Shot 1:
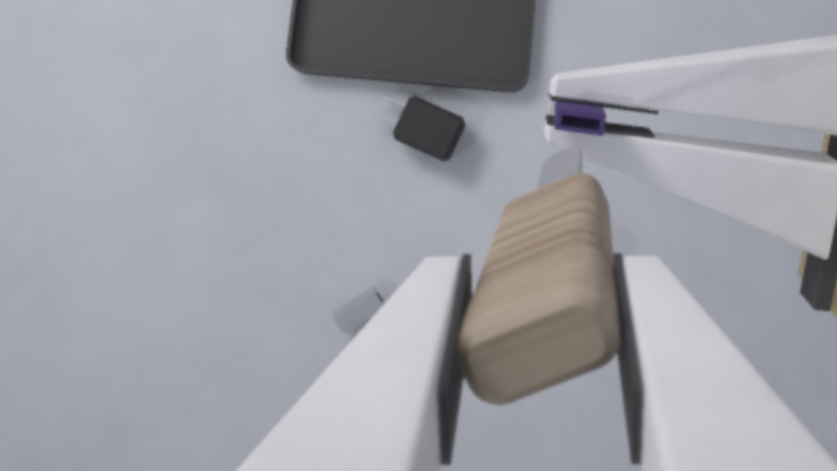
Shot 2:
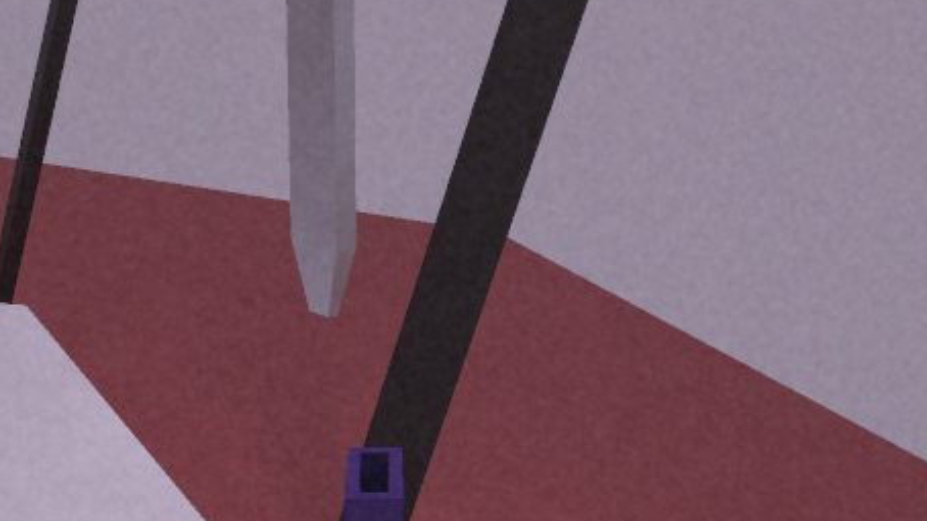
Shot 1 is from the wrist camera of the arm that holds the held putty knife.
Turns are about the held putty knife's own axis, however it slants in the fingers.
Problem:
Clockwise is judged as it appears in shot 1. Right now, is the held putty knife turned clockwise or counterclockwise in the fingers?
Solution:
Counterclockwise
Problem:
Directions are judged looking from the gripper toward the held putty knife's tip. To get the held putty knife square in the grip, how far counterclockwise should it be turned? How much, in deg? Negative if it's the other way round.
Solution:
-24
